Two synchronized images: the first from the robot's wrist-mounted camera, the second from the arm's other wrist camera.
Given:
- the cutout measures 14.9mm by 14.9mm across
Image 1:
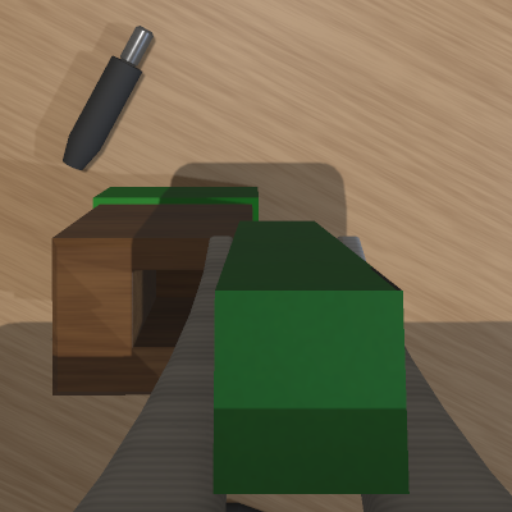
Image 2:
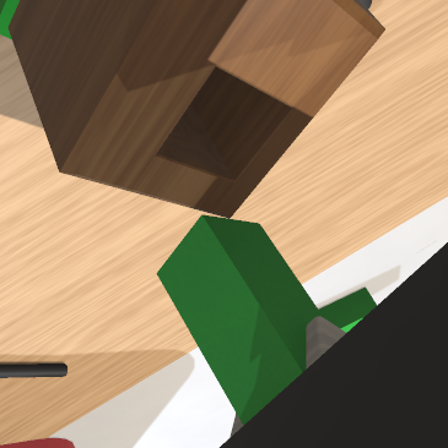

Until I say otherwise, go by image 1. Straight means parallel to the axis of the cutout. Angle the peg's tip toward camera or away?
toward

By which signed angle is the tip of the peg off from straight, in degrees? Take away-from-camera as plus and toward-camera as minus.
+8°

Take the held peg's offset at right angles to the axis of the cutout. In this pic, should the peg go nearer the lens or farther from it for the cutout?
Farther

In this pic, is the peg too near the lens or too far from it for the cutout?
Too near

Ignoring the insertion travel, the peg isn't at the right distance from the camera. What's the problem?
It's too close to the camera.

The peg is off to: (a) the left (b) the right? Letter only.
b

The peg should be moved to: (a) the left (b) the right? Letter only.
a

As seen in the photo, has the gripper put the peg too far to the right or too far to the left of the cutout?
It has put it too far to the right.

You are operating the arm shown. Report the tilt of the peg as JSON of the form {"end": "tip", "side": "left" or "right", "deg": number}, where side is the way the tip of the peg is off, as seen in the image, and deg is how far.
{"end": "tip", "side": "right", "deg": 2}
